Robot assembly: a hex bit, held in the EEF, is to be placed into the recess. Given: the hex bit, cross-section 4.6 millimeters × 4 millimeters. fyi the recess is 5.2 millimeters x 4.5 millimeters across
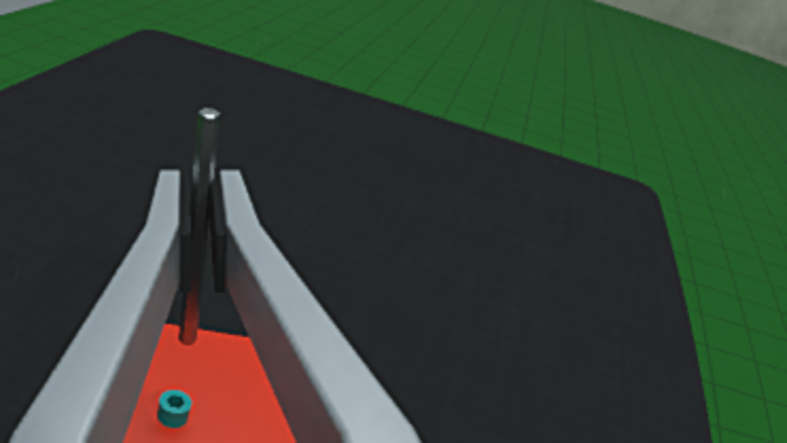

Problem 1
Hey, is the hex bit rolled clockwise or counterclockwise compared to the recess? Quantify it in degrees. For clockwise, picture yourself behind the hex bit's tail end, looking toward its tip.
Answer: Hard to tell from this view: probably between 1° counterclockwise and 42° counterclockwise. A closer look or another angle would help.
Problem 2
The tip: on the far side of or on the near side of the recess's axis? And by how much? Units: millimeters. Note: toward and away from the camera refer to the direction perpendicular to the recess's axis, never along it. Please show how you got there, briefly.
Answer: Tip at (187, 340), recess at (175, 401)
Gap along the axis ≈ 23.9 mm
Pushed straight in, it lands at (174, 401)
Its miss has a component of 0.3 px to the near side
Scale that way ≈ 2.59 px/mm
Offset = 0.3 / 2.59 = 0.1 mm
Final answer: near side, 0.1 mm
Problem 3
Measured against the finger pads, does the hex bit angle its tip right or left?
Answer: left
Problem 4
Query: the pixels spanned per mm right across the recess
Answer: 3.7
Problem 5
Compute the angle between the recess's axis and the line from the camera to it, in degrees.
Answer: 43°
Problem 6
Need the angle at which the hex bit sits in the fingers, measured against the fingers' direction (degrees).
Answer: 85°
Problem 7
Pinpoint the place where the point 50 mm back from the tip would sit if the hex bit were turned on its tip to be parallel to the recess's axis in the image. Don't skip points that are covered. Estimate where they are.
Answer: (220, 174)
